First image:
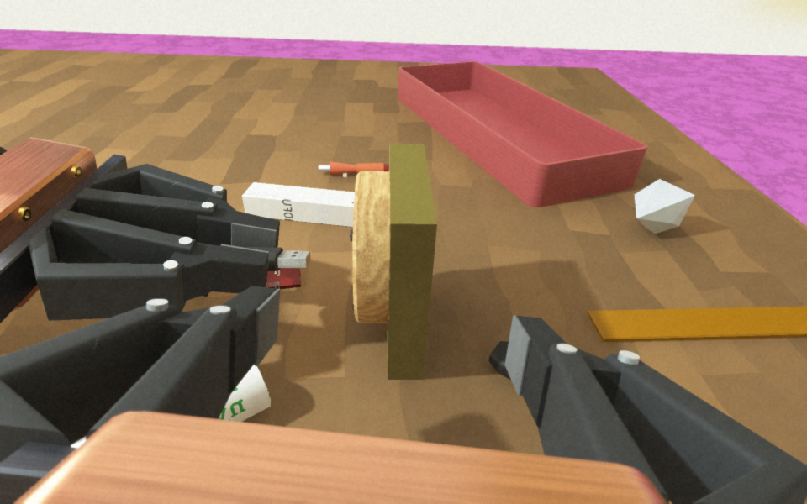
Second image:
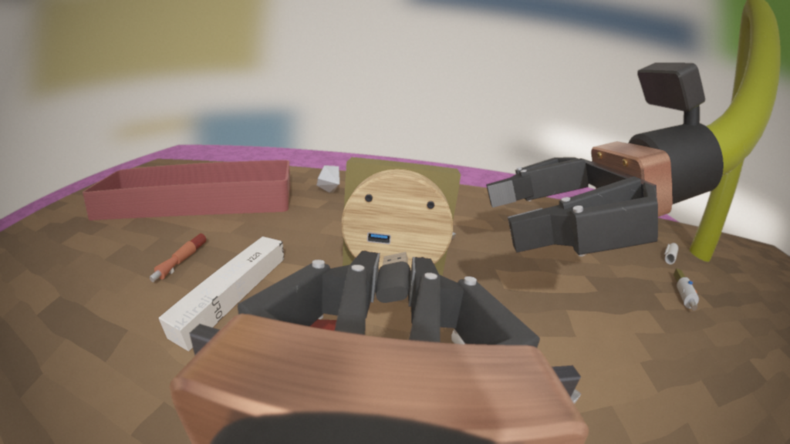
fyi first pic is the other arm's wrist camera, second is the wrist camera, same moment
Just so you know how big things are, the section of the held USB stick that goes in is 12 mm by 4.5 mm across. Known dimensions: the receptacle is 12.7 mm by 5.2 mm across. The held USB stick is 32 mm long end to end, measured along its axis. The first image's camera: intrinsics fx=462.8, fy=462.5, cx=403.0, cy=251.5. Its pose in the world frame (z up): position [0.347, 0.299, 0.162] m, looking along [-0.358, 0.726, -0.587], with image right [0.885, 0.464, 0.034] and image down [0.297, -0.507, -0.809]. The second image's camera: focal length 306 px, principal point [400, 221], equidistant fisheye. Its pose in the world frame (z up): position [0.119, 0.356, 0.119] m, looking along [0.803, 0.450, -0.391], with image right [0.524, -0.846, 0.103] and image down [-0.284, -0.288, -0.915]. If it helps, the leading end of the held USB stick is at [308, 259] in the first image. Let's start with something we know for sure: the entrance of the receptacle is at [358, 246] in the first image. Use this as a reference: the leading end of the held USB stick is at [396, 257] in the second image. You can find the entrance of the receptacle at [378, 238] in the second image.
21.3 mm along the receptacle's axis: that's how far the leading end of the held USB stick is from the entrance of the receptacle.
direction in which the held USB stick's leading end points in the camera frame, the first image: [1.00, 0.01, 0.04]
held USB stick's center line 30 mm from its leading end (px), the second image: [392, 291]

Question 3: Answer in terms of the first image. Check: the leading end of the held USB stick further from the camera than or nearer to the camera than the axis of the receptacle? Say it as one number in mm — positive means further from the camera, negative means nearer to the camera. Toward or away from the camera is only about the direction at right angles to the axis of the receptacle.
-9.4

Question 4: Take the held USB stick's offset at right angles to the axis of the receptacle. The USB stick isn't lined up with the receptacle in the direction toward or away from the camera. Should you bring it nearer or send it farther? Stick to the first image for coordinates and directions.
Farther

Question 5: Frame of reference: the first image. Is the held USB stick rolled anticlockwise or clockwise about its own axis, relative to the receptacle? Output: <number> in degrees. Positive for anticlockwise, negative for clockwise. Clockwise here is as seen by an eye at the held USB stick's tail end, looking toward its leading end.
+21

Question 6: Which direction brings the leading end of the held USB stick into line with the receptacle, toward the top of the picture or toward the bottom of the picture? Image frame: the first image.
up

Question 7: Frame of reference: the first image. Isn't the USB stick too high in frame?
No
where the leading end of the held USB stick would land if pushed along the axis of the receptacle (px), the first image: [357, 259]

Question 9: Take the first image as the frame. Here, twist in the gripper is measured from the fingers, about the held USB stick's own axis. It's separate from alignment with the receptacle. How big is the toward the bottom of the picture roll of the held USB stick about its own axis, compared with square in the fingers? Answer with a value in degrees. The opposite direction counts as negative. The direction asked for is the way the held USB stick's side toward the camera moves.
-21
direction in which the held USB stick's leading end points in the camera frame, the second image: [0.04, -0.39, 0.92]
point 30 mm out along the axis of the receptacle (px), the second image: [372, 264]
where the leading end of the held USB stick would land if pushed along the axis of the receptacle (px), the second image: [398, 239]
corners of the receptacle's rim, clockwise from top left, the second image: [368, 233], [390, 235], [389, 243], [367, 240]
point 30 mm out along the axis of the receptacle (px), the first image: [292, 245]

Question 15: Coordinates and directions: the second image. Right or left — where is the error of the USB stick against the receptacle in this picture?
Right

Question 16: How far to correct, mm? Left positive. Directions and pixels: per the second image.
11.1 mm
